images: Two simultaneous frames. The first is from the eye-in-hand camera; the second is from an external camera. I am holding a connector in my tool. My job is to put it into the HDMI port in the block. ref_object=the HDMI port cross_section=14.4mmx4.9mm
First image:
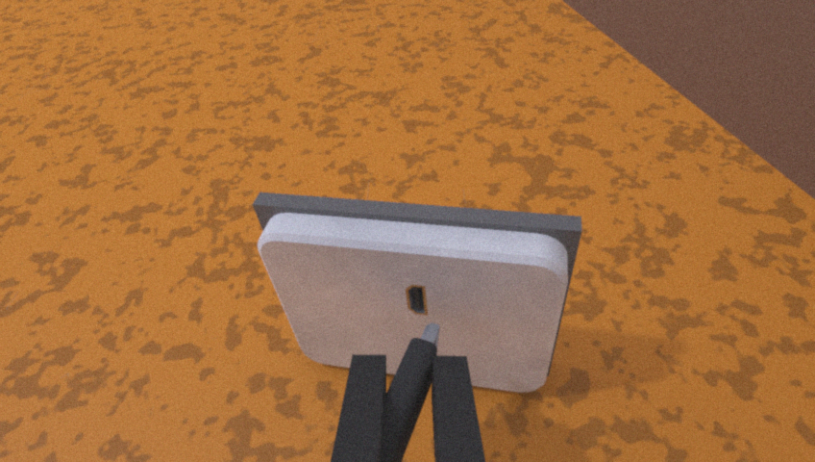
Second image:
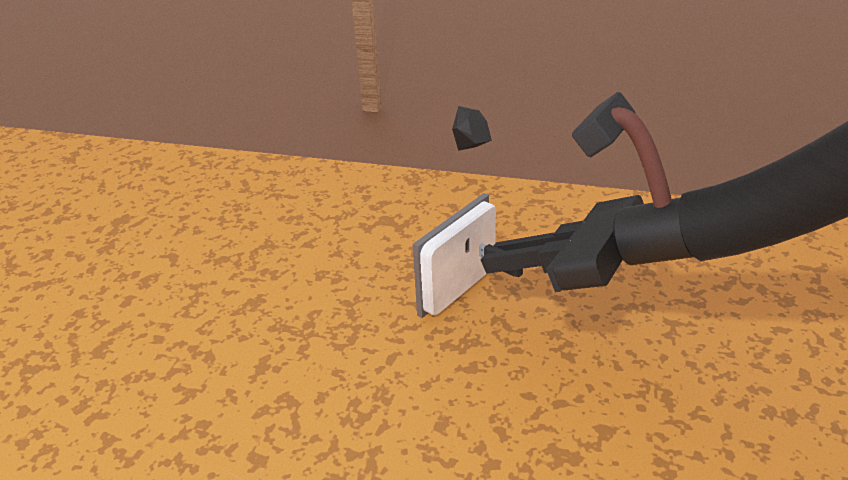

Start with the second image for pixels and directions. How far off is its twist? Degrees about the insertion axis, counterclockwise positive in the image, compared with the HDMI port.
-5
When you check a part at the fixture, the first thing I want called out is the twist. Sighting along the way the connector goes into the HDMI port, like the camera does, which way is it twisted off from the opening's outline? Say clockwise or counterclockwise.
clockwise
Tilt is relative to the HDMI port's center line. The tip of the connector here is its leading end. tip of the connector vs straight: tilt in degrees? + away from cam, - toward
+11°
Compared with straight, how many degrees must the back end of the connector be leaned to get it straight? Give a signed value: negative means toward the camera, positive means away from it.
+11°
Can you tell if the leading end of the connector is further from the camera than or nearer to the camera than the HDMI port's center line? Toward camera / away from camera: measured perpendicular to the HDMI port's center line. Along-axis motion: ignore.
further
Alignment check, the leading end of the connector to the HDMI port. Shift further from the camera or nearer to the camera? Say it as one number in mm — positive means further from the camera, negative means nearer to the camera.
-8.3
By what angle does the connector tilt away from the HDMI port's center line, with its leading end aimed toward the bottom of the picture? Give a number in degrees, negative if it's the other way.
0
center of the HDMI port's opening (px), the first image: (416, 299)
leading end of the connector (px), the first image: (431, 336)
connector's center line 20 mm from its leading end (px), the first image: (411, 386)
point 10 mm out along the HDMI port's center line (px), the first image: (410, 324)
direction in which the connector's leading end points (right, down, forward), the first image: [0.34, -0.59, 0.73]
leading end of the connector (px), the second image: (480, 250)
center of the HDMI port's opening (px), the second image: (467, 245)
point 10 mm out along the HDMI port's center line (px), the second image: (475, 249)
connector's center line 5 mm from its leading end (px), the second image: (484, 252)
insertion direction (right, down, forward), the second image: [-0.76, -0.35, 0.55]
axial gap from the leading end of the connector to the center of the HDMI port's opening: 10.3 mm
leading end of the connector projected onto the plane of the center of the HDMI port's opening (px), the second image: (471, 246)
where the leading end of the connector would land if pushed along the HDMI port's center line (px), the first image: (436, 310)
